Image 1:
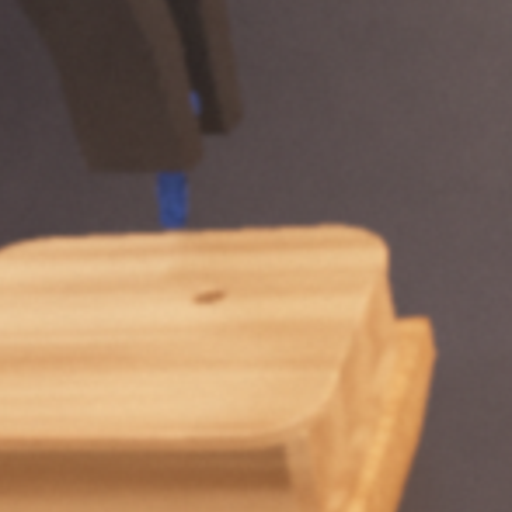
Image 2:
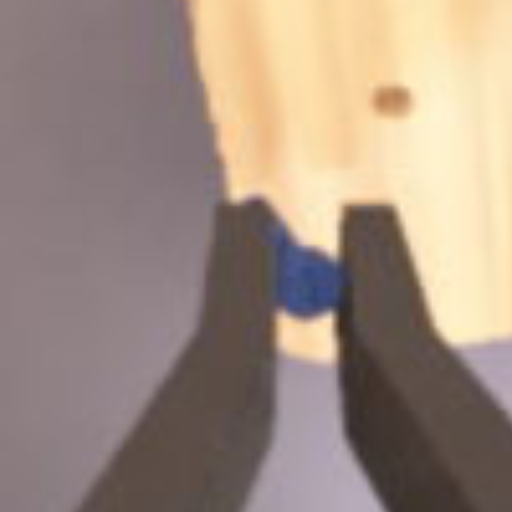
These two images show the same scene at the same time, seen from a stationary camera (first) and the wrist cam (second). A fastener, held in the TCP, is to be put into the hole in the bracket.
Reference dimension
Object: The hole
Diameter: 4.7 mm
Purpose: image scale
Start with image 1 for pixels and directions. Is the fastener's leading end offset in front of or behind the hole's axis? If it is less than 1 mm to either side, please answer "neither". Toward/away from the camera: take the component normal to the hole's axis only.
Behind
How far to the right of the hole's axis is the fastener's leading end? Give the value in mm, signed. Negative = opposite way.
-3
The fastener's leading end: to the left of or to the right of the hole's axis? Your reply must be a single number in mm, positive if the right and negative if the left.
-3
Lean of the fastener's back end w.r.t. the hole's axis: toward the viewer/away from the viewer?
Toward
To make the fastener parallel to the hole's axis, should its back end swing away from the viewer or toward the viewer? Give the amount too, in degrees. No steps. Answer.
Away, 20°
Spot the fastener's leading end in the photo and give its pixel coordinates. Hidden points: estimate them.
(173, 220)
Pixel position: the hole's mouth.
(208, 295)
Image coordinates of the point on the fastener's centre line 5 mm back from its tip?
(172, 196)
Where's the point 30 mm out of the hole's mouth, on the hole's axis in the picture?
(168, 100)
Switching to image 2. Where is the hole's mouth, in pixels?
(392, 104)
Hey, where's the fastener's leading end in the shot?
(254, 208)
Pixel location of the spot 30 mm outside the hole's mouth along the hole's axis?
(423, 273)
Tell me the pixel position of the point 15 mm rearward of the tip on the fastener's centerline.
(288, 257)
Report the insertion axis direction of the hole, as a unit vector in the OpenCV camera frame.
[0.00, -0.62, 0.79]
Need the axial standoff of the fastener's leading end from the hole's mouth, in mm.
3 mm
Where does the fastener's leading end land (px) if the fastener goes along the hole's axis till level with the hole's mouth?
(253, 190)
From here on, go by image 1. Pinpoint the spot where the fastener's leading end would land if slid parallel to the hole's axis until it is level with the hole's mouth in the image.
(177, 241)
